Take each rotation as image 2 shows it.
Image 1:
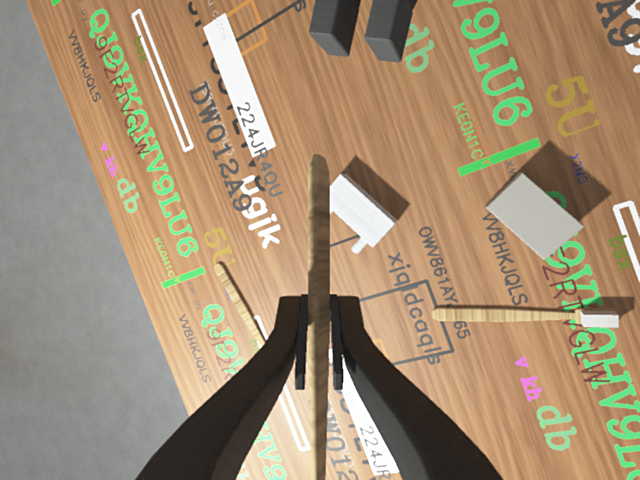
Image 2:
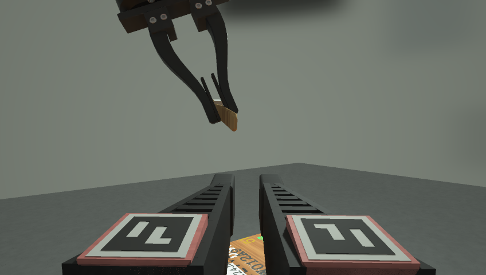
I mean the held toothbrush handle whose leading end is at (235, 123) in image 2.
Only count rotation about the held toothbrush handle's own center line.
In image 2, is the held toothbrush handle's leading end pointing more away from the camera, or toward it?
toward
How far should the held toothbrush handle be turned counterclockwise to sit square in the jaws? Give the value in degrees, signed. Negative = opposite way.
+21
